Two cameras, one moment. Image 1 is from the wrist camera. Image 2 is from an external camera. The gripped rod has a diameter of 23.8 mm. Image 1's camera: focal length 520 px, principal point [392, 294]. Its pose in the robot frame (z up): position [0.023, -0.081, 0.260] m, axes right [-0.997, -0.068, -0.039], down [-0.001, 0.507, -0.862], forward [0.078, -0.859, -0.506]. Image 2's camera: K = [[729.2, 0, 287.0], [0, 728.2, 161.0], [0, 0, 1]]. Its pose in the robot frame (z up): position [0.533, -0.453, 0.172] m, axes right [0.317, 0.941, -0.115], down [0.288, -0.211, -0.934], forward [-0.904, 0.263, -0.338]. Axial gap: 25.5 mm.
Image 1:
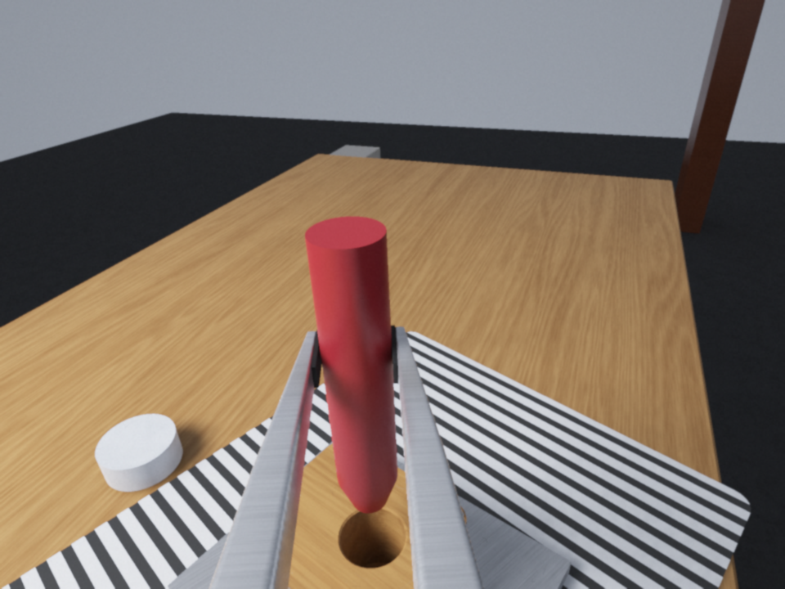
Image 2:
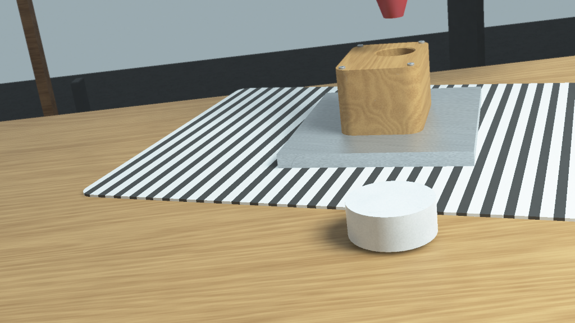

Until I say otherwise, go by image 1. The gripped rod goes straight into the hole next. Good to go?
Yes. It's lined up and straight, so slide it straight in.
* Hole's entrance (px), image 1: [372, 535]
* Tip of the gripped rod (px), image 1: [369, 497]
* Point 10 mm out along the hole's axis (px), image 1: [371, 520]
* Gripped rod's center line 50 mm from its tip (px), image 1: [361, 404]
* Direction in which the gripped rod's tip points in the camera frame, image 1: [0.04, 0.86, 0.51]
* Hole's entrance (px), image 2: [394, 51]
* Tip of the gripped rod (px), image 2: [393, 16]
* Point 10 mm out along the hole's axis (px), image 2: [393, 38]
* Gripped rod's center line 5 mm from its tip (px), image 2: [392, 9]
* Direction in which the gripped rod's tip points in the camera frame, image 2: [0.12, 0.93, 0.34]
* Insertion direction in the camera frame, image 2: [0.12, 0.93, 0.34]
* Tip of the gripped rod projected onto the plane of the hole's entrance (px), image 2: [395, 51]
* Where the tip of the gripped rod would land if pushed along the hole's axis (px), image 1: [373, 537]
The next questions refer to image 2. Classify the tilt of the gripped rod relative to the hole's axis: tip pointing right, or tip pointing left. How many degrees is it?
0°
